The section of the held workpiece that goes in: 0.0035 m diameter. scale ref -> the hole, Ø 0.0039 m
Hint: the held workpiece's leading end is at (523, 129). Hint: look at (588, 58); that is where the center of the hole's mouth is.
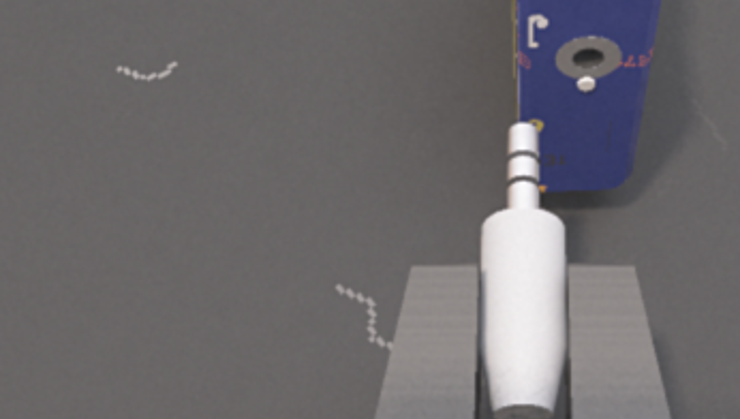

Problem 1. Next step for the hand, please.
Tilt the held workpiece's tail end 3° farther from the camera, pivoting on its tip. Move the held workpiece 8.2 mm right and 2.0 mm closer to the camera. Then guide it straight in.
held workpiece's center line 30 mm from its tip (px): (523, 363)
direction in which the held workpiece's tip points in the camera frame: [-0.01, -0.87, 0.49]
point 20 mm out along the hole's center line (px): (599, 202)
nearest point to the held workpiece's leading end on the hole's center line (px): (592, 115)
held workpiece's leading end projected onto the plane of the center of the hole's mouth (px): (521, 73)
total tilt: 3°
